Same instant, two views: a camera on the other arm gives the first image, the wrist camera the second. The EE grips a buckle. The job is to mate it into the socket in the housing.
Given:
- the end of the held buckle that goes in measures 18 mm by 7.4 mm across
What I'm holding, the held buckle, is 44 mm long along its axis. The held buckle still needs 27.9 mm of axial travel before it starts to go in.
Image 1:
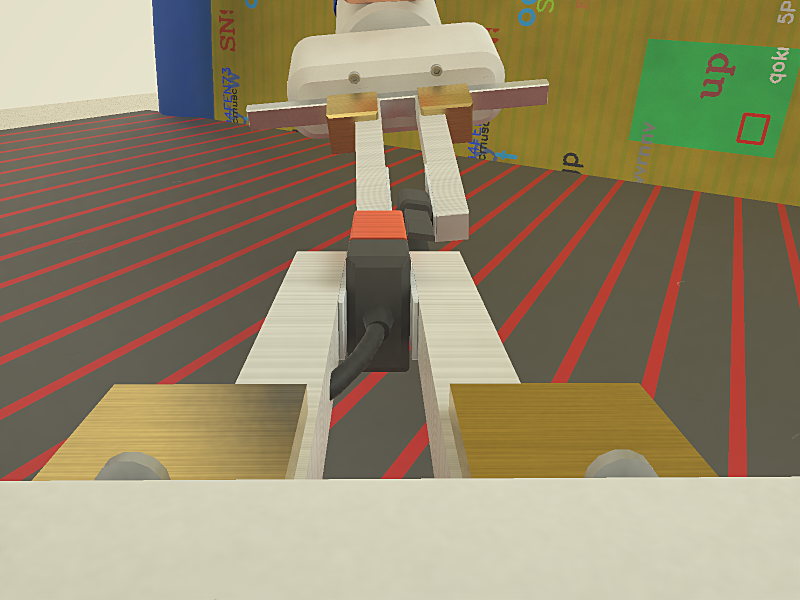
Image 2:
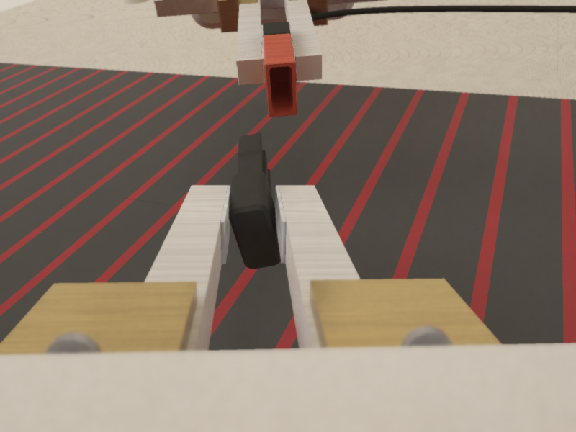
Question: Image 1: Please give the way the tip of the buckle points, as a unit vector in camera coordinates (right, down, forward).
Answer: [0.02, 0.36, -0.93]
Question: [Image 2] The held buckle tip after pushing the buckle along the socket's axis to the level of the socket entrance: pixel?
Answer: (254, 114)
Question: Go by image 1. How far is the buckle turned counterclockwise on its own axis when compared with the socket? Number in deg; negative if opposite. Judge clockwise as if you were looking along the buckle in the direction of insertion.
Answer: 8
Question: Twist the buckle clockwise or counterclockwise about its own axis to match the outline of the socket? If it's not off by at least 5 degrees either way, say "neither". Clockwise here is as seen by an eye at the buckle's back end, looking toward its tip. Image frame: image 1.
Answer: Clockwise
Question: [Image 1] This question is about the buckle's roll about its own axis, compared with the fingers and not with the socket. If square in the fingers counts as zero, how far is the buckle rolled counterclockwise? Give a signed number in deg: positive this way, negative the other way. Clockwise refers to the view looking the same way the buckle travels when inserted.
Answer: 13
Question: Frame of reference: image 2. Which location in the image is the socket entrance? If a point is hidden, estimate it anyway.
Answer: (281, 90)
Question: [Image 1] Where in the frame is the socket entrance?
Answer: (378, 255)
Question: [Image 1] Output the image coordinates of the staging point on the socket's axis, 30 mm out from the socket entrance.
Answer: (378, 227)
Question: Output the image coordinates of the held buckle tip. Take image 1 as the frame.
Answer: (417, 261)
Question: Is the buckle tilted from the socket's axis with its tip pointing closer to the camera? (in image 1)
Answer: No
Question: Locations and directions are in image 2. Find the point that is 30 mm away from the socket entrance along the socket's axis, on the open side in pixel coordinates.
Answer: (286, 133)
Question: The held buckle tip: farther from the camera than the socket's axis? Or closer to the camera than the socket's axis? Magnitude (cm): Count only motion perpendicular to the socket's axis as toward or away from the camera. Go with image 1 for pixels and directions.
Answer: Farther, 1.03 cm
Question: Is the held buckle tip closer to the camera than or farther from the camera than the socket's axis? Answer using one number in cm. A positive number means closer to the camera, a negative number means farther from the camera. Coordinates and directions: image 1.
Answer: -1.03
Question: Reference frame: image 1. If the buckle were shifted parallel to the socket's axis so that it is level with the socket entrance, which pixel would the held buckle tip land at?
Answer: (423, 292)
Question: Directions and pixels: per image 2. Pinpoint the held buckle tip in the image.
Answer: (255, 155)
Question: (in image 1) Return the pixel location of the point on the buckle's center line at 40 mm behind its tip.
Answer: (410, 223)
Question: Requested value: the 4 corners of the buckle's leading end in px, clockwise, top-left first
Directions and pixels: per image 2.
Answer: (238, 136), (260, 132), (270, 173), (250, 177)
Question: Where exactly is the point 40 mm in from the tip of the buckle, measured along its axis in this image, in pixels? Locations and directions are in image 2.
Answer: (255, 231)
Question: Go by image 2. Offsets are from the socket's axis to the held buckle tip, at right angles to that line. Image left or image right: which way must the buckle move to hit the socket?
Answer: Image right
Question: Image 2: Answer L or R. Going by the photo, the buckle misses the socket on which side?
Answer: L
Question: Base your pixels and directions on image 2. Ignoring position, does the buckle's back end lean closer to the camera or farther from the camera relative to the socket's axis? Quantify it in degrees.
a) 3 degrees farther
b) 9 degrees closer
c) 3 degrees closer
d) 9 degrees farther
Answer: c
